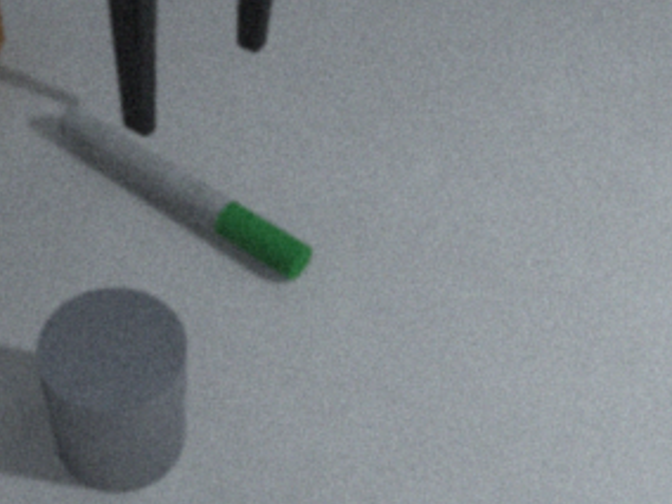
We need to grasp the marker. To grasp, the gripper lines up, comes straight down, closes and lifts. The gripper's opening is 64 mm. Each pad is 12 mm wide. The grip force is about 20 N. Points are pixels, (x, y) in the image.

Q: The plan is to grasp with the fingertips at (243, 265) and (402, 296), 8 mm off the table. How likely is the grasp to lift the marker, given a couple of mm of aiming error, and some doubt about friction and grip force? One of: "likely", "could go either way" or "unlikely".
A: unlikely
